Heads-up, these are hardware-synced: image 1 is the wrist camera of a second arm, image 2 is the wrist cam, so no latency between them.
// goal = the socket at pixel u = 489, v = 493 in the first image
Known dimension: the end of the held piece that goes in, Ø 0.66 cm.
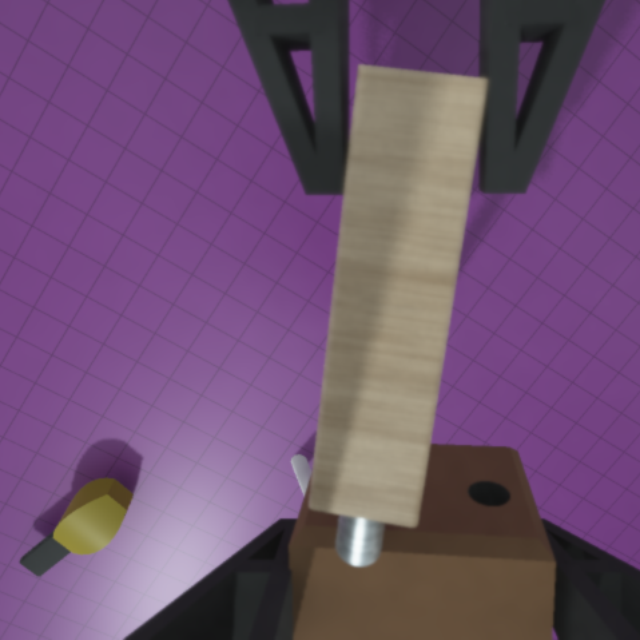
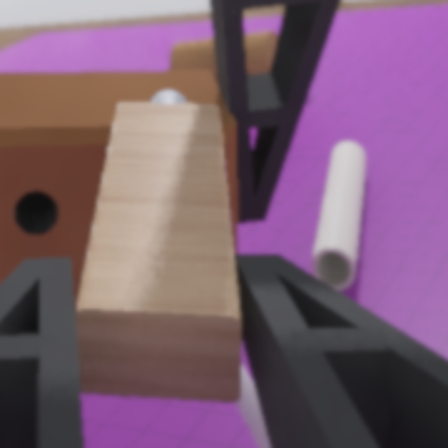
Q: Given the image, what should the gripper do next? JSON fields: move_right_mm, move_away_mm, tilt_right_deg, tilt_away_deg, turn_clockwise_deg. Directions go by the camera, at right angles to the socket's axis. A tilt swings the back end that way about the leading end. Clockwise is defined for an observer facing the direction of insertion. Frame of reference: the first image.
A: {"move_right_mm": 20.3, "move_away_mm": 16.4, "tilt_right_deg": -8, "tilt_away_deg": 1, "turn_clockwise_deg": 0}
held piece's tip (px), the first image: (357, 549)
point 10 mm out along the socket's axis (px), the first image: (490, 438)
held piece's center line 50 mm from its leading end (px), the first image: (403, 211)
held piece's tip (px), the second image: (169, 111)
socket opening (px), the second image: (36, 213)
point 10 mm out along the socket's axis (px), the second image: (35, 244)
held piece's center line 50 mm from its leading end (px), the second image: (161, 266)
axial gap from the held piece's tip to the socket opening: 0.6 mm
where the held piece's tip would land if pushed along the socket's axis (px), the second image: (168, 109)
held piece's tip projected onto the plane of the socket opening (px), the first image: (358, 553)
